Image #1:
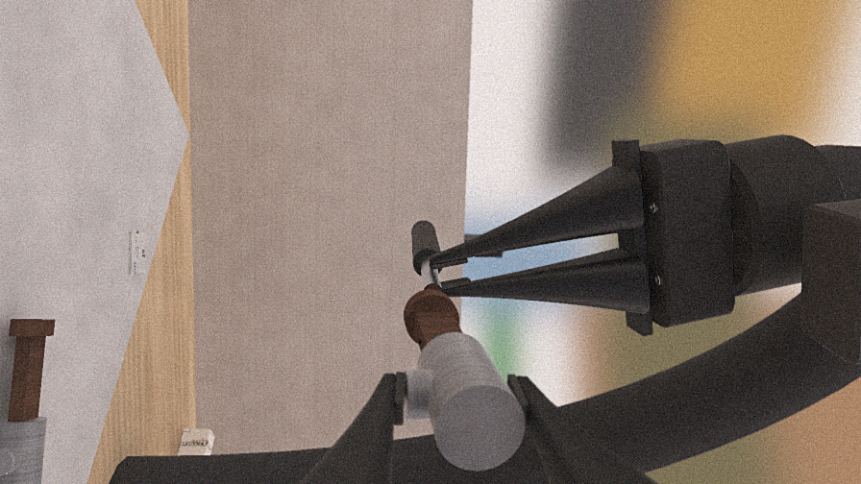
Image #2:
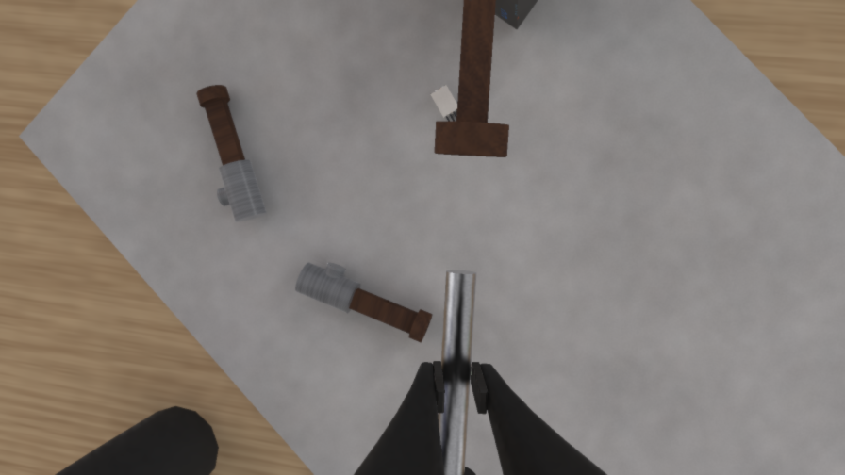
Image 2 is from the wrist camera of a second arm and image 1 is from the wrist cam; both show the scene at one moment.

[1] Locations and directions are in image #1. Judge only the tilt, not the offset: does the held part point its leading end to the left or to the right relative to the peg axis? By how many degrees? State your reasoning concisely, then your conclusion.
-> Leading end at [429, 314]
50 mm back along its center line: [453, 367]
If it were straight, that would be at [436, 369]
The difference has a component of 17.2 px to the right
At about 3.58 px/mm, that's 17.2 / 3.58 = 4.8 mm
Its rear end leans asin(4.8 / 50) = 6° that way, so its leading end points to the left
Final answer: left, 6°

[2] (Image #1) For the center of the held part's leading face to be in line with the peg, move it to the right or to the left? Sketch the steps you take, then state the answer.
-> Leading end at [429, 314], peg at [432, 292]
Gap along the axis ≈ 30.6 mm
Pushed straight on, it lands at [426, 291]
Its miss has a component of 5.9 px to the left
Scale that way ≈ 2.42 px/mm
Offset = 5.9 / 2.42 = 2.4 mm
Final answer: right
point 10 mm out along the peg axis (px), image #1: [433, 299]
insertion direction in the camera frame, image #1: [-0.04, -0.19, 0.98]
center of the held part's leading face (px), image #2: [470, 155]
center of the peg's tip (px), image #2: [461, 272]
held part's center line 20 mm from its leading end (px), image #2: [475, 76]
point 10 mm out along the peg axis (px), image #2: [463, 233]
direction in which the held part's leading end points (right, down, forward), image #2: [-0.05, 0.99, 0.16]
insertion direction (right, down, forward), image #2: [-0.05, 1.00, 0.06]
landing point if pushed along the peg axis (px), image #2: [463, 271]
